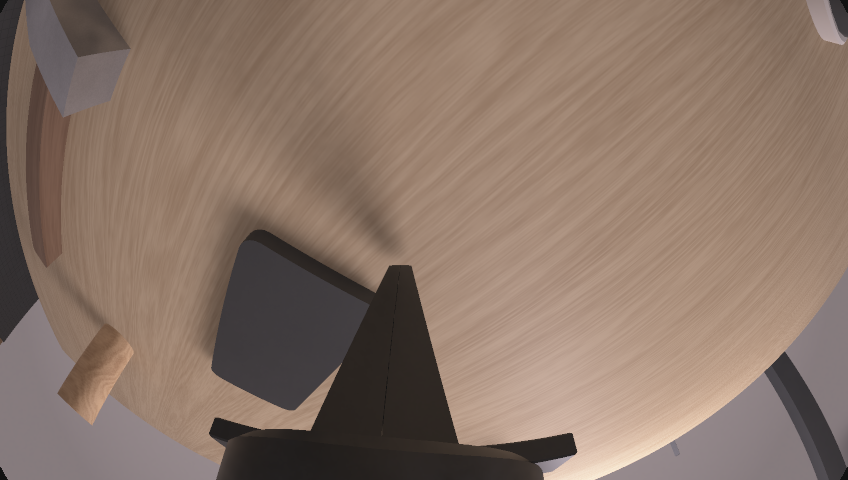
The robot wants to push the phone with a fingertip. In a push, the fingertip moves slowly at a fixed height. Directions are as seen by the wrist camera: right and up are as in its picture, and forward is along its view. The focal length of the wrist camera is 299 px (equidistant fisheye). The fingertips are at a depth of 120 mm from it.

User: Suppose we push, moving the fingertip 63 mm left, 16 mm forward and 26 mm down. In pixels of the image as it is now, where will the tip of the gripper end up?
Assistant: (281, 314)

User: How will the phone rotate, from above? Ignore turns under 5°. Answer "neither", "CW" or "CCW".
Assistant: CCW
